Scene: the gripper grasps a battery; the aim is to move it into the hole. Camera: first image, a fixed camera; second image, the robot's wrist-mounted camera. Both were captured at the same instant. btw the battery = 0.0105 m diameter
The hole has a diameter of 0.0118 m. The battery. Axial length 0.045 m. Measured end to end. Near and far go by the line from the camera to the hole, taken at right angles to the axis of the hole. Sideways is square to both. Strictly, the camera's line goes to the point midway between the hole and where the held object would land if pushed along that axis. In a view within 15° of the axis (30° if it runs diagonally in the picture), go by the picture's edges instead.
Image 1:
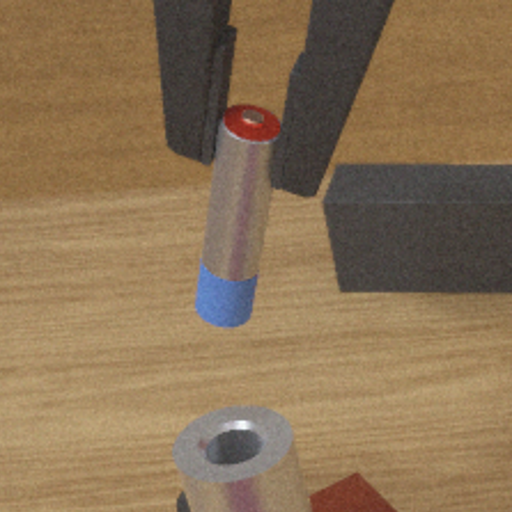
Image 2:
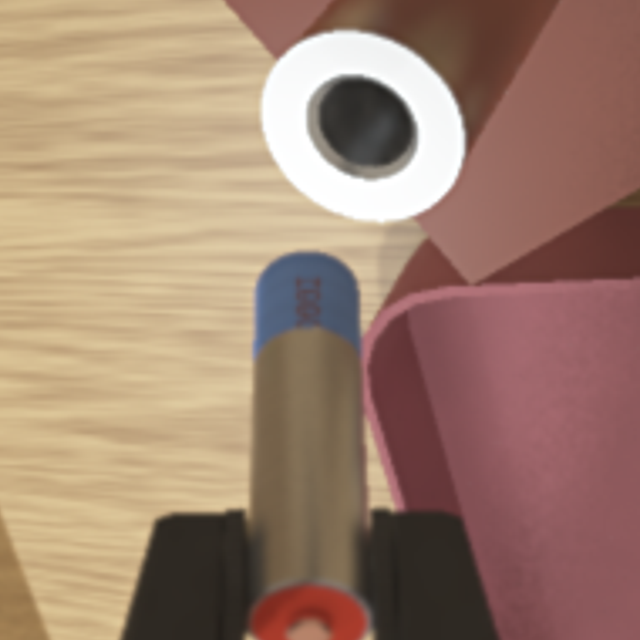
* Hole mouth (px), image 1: [232, 442]
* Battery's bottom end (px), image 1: [223, 309]
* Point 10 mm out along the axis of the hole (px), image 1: [222, 405]
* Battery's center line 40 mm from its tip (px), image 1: [249, 141]
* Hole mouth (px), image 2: [361, 128]
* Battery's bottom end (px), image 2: [307, 289]
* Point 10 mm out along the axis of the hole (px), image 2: [332, 168]
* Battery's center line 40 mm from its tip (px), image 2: [309, 588]
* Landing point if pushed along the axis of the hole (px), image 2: [408, 136]
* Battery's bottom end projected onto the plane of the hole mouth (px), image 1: [259, 443]

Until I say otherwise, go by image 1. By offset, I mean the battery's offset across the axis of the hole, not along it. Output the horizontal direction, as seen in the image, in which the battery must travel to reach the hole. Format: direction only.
left

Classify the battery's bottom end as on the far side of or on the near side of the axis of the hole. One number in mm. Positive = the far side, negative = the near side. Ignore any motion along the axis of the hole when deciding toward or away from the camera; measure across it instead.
-2.5

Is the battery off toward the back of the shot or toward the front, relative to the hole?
Toward the front

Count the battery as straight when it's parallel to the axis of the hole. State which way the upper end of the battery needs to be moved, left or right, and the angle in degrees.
Left, 17 degrees

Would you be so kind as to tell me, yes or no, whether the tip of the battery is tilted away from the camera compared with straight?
Yes

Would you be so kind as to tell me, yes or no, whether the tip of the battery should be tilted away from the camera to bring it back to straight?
No
